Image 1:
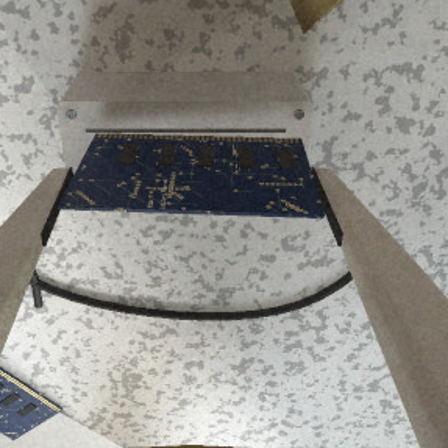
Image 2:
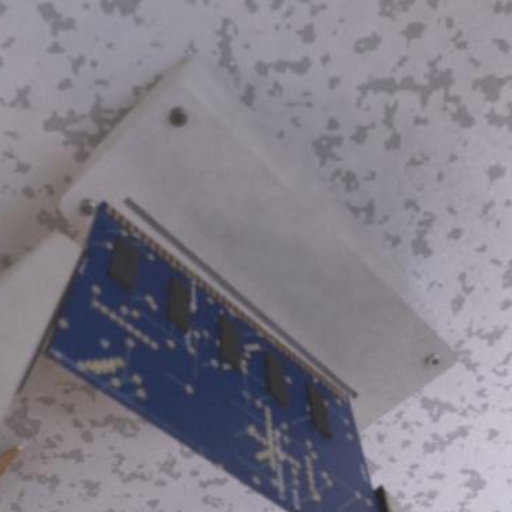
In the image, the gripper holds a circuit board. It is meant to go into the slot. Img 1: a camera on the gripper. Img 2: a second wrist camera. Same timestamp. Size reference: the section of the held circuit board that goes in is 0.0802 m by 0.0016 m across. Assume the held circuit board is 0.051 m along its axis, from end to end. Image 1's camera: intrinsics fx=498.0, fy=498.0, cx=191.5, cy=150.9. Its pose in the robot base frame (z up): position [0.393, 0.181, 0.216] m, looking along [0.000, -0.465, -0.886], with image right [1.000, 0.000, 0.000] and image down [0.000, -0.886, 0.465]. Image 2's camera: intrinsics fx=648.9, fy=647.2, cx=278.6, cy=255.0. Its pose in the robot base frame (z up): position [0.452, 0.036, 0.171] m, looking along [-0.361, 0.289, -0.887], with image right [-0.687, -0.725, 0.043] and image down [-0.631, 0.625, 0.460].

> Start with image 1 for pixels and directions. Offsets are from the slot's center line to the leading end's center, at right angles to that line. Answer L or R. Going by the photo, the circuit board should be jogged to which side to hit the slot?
L
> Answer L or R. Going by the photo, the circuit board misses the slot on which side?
R
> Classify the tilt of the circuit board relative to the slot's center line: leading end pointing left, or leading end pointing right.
Right
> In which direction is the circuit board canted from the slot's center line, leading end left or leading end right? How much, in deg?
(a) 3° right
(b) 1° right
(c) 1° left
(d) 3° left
a
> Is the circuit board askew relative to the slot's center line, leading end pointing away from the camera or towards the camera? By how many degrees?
0°
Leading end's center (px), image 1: (197, 137)
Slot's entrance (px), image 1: (185, 130)
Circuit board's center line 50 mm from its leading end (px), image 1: (189, 210)
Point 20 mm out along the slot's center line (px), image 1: (185, 154)
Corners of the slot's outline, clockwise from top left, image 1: (88, 128), (282, 128), (282, 132), (89, 132)
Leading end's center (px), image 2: (236, 310)
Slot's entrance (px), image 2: (251, 307)
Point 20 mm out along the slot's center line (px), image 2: (251, 355)
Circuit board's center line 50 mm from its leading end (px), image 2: (245, 477)
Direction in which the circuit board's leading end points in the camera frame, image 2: [-0.09, -0.49, 0.87]
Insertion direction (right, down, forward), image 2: [-0.04, -0.46, 0.89]
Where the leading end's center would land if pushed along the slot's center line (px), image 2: (237, 296)
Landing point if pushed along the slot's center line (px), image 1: (197, 130)
